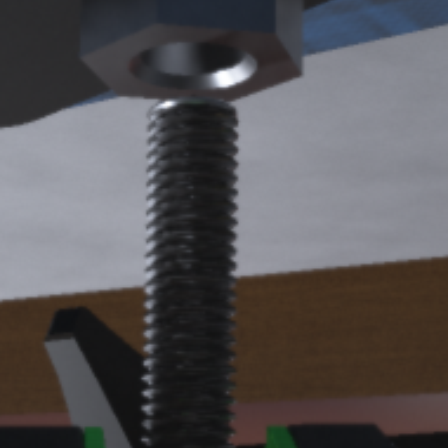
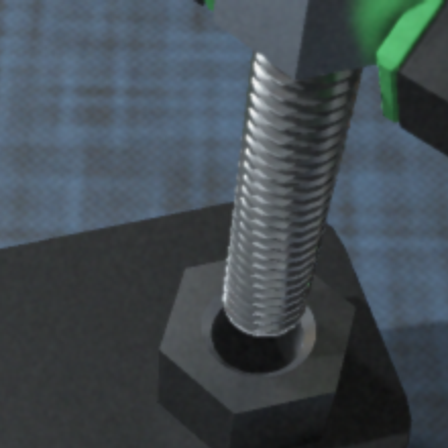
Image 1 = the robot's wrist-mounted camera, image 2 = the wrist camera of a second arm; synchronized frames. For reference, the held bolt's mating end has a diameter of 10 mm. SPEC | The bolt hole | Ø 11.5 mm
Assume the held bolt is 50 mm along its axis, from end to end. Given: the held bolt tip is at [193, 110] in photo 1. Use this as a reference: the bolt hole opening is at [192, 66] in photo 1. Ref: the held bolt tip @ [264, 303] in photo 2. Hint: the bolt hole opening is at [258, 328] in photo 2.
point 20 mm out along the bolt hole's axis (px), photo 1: [189, 243]
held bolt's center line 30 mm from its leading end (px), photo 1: [189, 383]
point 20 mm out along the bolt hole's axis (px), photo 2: [278, 215]
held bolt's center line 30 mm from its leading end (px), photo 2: [299, 104]
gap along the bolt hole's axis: 5 mm
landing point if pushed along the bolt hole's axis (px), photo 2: [259, 328]
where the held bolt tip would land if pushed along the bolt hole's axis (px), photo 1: [193, 66]
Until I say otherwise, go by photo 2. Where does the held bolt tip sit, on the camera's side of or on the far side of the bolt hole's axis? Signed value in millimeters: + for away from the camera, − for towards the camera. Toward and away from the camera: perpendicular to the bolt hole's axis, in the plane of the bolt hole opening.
0
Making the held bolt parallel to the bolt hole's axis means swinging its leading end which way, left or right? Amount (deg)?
0°
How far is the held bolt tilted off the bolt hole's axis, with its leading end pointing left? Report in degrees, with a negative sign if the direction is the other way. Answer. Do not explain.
0
